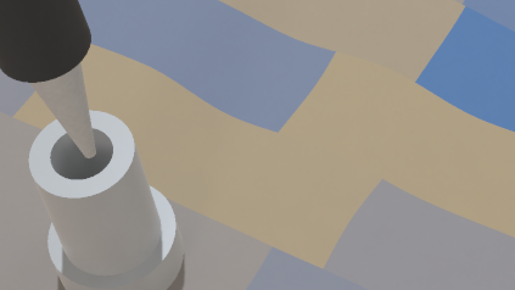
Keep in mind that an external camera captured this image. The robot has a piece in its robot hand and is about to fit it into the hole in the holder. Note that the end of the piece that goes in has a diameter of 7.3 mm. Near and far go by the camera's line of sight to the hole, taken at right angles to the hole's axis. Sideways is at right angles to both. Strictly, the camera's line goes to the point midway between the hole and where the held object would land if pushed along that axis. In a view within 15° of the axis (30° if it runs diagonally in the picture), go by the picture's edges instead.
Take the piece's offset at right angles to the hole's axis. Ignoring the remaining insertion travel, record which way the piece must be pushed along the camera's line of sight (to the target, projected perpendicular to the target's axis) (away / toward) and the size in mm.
Away, 7.6 mm
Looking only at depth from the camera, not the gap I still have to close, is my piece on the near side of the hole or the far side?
It's on the near side.
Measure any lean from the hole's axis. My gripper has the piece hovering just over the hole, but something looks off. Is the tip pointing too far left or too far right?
Too far right.
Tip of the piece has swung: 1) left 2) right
2
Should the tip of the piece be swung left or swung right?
It should be swung left.
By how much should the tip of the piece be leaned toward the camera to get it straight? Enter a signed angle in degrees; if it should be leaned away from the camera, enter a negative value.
-6°
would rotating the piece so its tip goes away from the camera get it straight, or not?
yes
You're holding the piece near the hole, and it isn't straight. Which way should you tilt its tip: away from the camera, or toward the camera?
away
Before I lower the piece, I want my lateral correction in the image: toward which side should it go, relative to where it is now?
The left.
